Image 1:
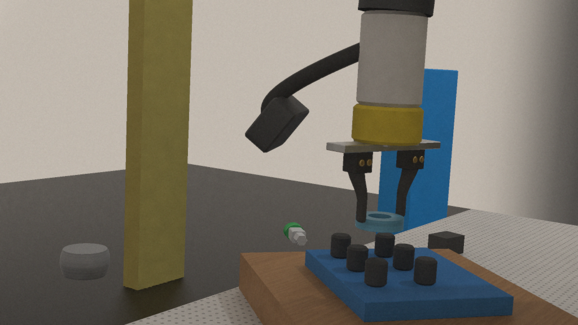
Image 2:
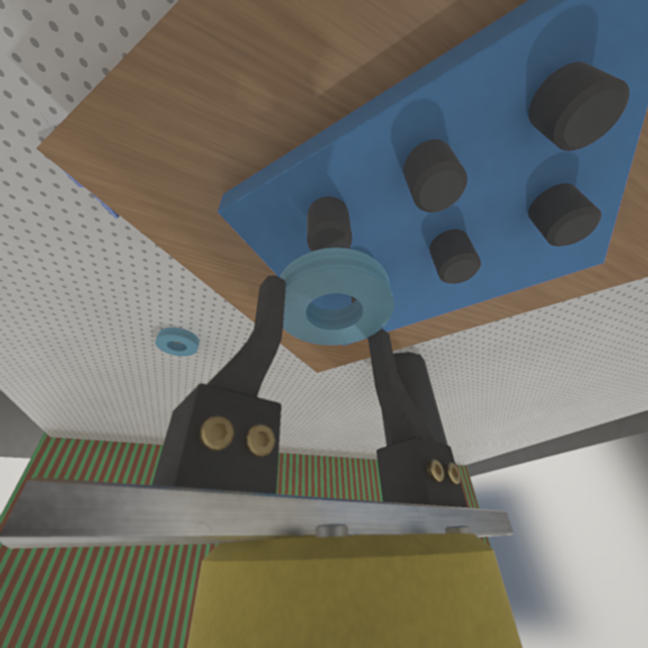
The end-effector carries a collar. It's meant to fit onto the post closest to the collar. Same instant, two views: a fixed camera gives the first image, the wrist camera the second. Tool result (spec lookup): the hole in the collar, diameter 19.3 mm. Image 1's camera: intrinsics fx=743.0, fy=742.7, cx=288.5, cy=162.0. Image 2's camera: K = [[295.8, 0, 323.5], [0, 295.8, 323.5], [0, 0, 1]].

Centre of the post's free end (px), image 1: [376, 259]
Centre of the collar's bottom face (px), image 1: [379, 227]
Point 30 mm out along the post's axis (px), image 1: [379, 224]
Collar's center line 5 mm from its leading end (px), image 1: [379, 221]
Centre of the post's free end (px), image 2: [329, 243]
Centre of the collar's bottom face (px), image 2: [333, 292]
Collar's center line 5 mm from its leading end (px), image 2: [333, 302]
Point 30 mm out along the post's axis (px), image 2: [333, 298]
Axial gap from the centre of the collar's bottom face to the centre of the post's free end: 27.2 mm
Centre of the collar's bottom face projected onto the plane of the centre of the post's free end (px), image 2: [329, 243]
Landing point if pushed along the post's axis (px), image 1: [376, 259]
